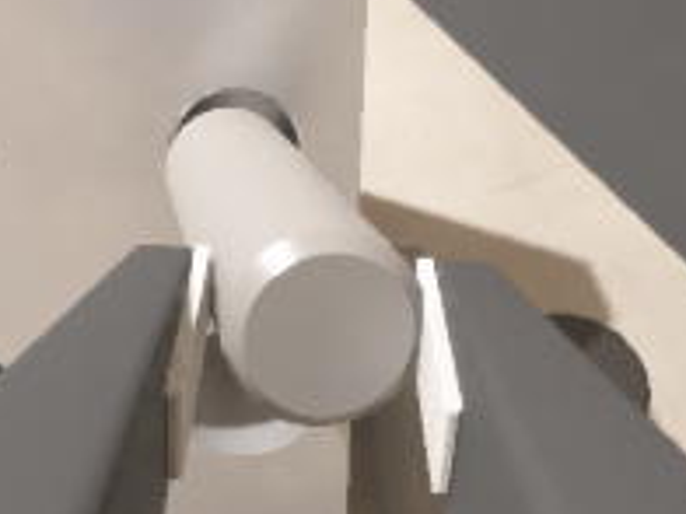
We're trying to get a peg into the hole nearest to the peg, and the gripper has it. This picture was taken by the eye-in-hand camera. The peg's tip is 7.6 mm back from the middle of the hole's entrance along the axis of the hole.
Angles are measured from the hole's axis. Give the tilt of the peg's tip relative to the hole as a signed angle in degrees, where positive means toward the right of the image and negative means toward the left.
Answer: -9.3°
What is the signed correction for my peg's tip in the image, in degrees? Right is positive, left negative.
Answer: 9.3°
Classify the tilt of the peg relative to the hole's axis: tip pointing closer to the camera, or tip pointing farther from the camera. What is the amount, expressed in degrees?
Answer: Farther, 14.5°
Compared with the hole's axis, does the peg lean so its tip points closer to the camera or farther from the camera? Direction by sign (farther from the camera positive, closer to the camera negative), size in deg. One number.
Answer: 14.5
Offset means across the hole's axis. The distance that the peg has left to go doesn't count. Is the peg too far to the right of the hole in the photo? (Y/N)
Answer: N
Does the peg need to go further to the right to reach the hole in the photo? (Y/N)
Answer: Y
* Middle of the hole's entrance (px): (236, 151)
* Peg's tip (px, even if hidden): (227, 168)
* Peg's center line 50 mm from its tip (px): (275, 247)
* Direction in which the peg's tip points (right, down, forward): [-0.16, -0.30, 0.94]
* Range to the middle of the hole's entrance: 20.0 cm
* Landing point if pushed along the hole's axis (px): (231, 151)
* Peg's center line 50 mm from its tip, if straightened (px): (201, 323)
